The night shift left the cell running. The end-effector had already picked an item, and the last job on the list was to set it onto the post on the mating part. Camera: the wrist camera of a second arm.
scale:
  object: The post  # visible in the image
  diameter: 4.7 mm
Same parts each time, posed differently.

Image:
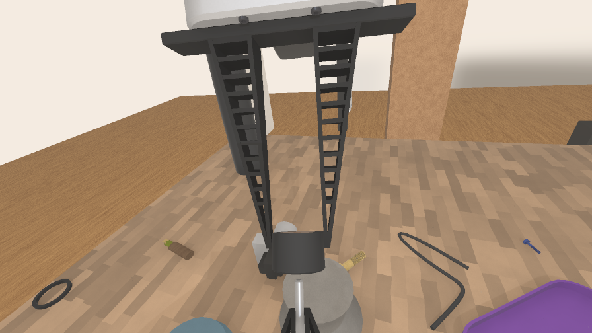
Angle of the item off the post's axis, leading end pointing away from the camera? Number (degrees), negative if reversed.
0
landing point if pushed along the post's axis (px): (298, 279)

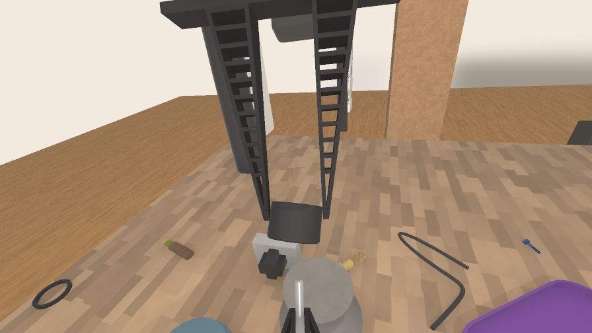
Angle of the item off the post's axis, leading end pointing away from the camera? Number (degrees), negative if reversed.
1
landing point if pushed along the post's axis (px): (294, 281)

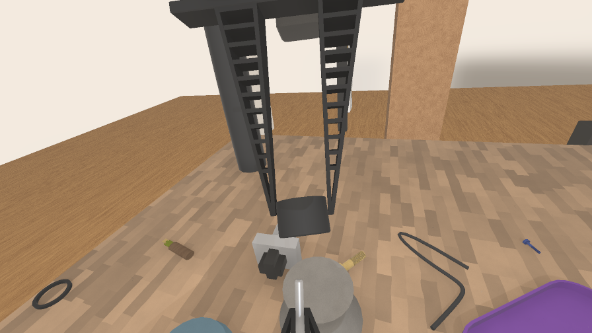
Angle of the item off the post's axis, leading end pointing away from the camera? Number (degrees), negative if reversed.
-2
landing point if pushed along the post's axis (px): (306, 280)

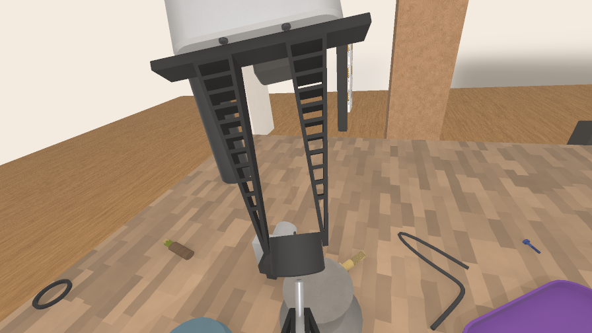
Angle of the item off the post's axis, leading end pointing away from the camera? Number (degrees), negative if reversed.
-3
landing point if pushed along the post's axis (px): (298, 280)
